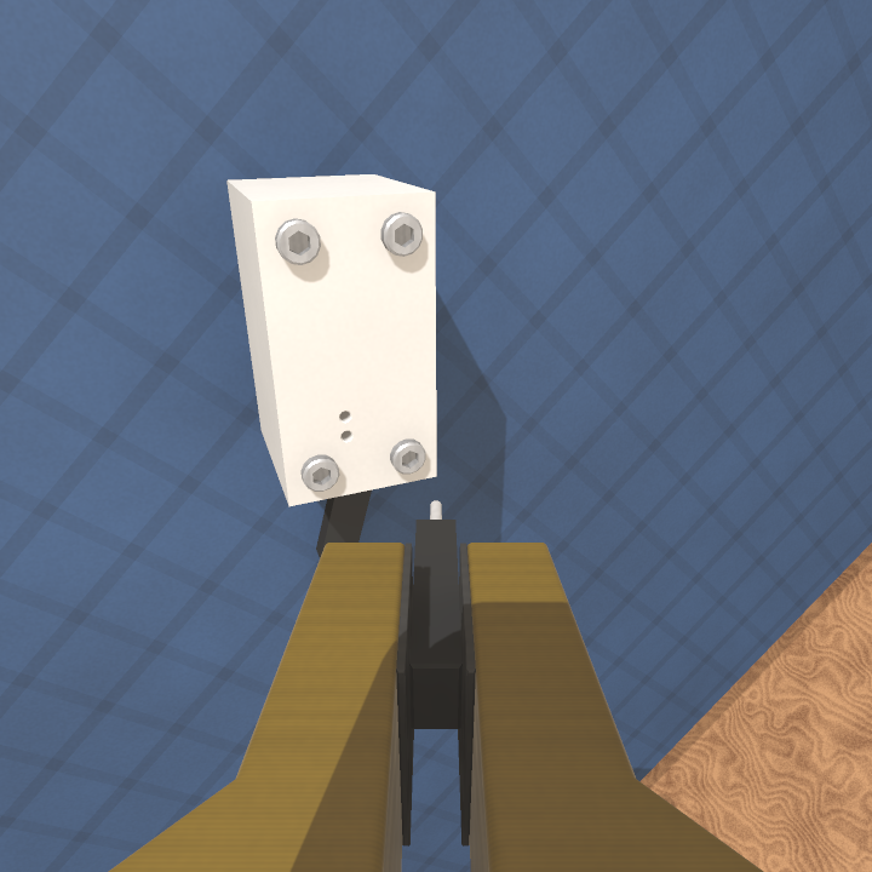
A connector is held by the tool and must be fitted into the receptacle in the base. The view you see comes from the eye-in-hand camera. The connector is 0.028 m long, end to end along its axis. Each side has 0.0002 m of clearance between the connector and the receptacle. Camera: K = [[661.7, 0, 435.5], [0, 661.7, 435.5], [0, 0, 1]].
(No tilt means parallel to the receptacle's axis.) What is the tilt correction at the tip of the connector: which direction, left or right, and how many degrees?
Left, 22°

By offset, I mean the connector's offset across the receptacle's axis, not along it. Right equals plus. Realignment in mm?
-4 mm
